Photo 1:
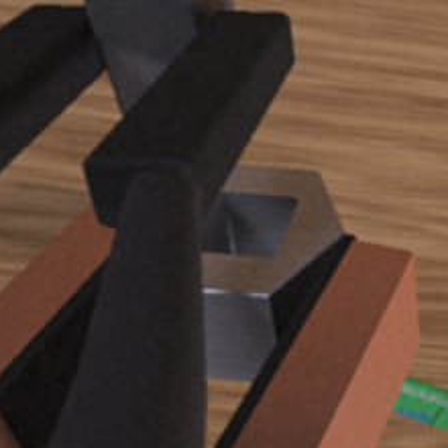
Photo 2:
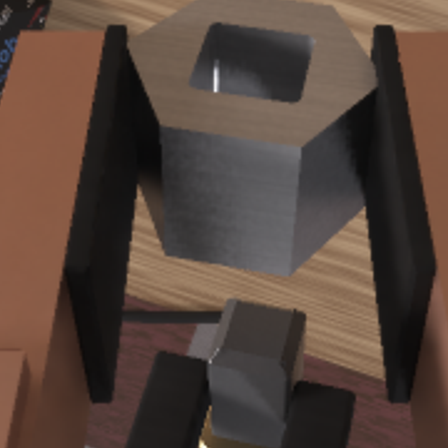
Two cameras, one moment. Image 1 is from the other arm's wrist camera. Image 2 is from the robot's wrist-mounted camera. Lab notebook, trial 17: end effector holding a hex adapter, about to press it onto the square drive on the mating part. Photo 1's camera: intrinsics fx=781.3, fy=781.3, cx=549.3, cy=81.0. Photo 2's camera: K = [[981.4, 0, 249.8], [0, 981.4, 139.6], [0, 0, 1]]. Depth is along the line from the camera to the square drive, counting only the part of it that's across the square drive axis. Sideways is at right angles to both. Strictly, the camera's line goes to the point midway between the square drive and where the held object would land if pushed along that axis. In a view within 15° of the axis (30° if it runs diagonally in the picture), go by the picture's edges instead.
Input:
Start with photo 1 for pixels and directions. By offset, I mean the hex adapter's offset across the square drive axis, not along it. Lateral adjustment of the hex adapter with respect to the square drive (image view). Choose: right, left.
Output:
Left
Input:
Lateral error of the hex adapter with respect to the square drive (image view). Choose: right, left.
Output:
Right
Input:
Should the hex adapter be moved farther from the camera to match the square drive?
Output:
No
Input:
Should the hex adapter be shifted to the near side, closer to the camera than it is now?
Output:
Yes
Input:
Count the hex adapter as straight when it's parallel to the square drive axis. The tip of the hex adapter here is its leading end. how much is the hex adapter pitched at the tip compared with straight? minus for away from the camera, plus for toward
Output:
+2°
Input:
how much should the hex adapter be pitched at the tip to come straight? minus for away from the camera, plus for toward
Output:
-2°
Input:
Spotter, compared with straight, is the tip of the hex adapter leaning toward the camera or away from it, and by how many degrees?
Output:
Toward the camera, 2°
